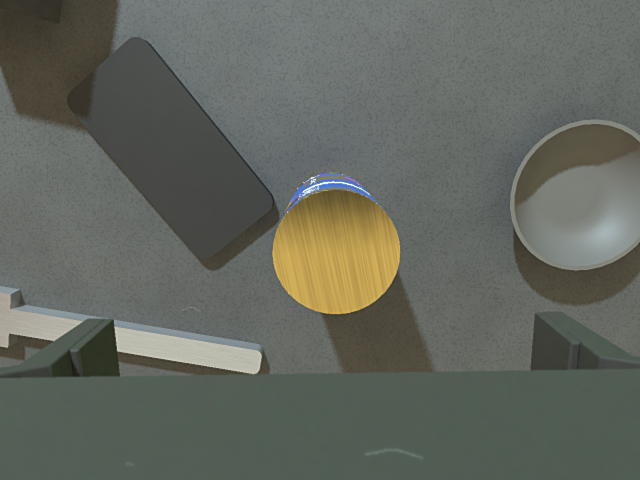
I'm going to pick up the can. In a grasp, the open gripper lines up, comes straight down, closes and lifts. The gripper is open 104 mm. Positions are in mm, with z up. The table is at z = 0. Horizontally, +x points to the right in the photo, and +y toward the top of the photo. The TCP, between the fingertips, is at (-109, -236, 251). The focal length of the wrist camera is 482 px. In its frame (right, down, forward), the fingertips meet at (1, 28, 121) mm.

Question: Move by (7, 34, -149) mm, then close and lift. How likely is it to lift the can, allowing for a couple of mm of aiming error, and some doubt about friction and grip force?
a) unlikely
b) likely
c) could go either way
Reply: a

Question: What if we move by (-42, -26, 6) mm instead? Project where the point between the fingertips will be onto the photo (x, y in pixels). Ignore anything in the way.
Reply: (155, 456)

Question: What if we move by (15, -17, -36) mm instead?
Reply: (367, 351)

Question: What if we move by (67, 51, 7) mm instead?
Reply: (635, 146)

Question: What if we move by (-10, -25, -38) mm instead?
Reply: (292, 371)
